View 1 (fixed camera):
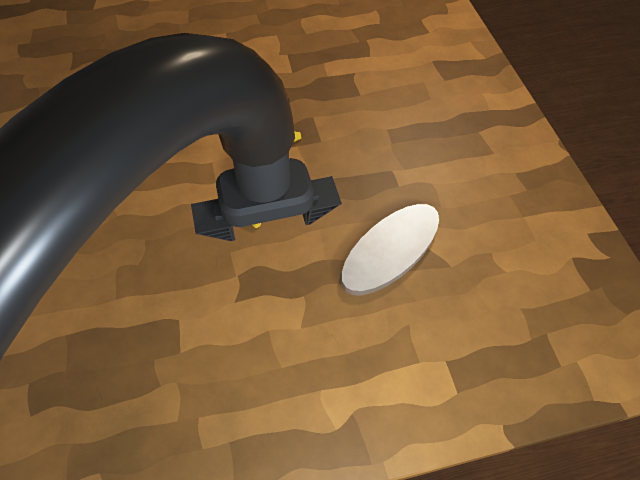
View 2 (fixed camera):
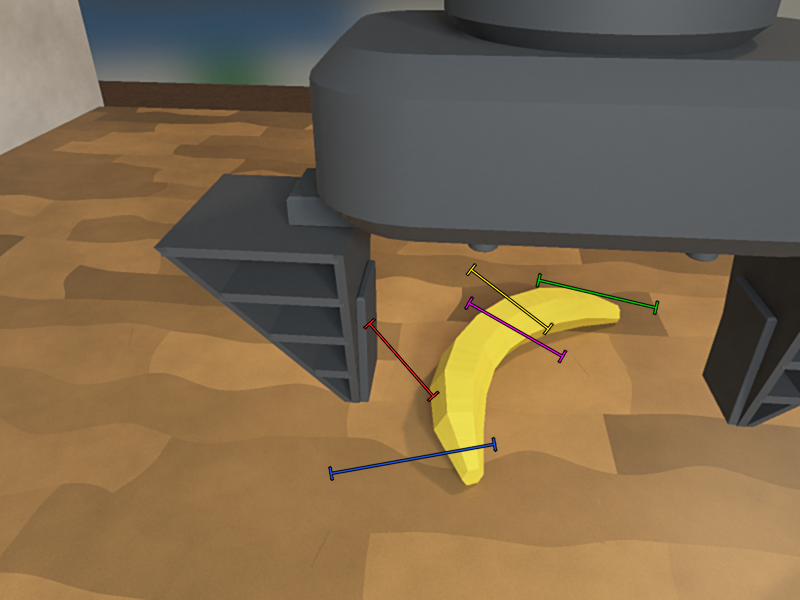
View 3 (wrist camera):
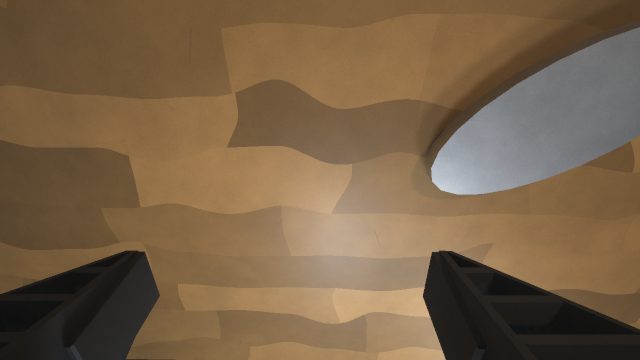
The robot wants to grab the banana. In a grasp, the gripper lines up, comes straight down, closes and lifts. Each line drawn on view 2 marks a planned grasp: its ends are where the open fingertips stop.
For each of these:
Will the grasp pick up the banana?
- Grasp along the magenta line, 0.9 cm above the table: Yes
